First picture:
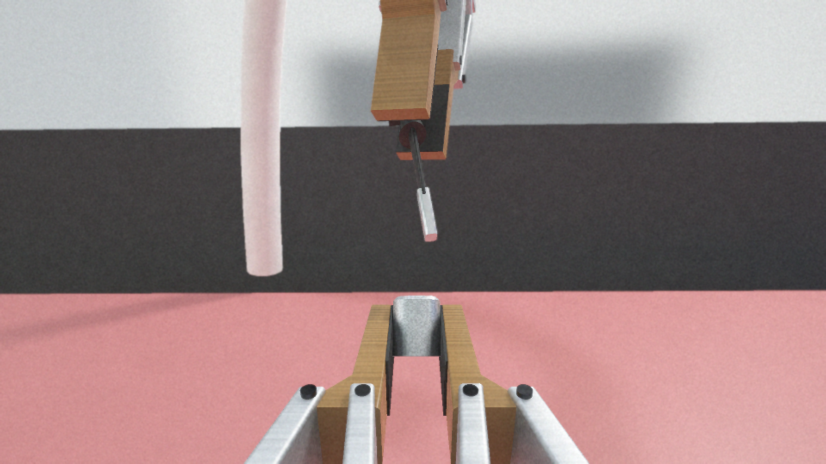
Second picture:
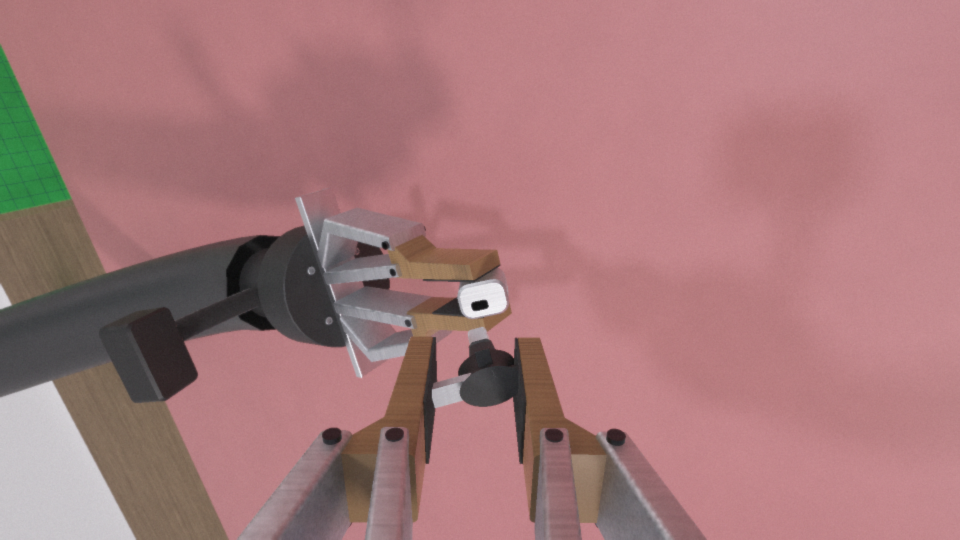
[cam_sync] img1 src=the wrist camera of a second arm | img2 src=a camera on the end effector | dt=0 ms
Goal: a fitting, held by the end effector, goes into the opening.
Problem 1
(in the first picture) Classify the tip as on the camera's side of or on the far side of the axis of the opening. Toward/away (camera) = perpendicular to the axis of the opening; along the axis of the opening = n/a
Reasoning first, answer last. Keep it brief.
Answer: The first picture: tip at (431, 237), opening at (422, 298)
The second picture: tip at (477, 333), opening at (479, 305)
Let g be the gap along the axis, d the offset away from the first picture's camera, and s the offset to the right in the first picture
s ≈ 3.7 mm
In the first picture it looks 24.4 mm out along the axis: 0.99 g - 0.13 d = 24.4
In the second picture it looks -0.4 mm across the axis (right is positive): 0.97 d + 0.26 s = -0.4
Solving: g = 24.5 mm, d = -1.4 mm
=> Camera's side
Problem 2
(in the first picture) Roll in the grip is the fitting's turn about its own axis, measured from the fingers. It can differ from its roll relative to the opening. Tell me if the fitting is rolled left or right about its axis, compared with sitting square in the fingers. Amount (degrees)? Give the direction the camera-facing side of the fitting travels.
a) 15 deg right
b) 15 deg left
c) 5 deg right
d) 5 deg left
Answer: a
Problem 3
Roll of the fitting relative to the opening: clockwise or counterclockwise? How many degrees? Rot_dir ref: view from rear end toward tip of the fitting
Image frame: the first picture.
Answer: Counterclockwise, 1 deg
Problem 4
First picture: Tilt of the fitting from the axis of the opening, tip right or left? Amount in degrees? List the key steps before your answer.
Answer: Tip at (431, 237)
50 mm back along its center line: (412, 134)
If it were straight, that would be at (430, 125)
The difference has a component of 17.9 px left
At about 2.29 px/mm, that's 17.9 / 2.29 = 7.8 mm
Its rear end leans asin(7.8 / 50) = 9° that way, so its tip points right
=> Right, 9 deg
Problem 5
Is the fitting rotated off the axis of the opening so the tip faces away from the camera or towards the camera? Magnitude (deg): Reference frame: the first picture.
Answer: Towards, 7 deg
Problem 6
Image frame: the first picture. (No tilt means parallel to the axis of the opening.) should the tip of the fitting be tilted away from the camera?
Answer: yes
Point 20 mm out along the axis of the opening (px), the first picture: (422, 249)
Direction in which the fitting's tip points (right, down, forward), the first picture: [0.15, 0.92, -0.37]
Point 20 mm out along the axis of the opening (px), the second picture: (478, 321)
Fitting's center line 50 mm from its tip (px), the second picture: (486, 368)
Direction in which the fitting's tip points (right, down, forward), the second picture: [-0.08, -0.14, 0.99]
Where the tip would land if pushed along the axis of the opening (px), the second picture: (478, 313)
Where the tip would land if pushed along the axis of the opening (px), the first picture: (431, 298)
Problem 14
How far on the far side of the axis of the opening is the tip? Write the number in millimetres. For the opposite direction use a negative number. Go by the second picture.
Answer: 3.9
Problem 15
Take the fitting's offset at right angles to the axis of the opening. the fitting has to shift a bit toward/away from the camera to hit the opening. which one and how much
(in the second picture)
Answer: toward, 3.9 mm
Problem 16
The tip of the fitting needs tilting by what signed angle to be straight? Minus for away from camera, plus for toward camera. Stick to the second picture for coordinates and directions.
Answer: +11°
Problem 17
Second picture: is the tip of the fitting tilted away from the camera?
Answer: yes
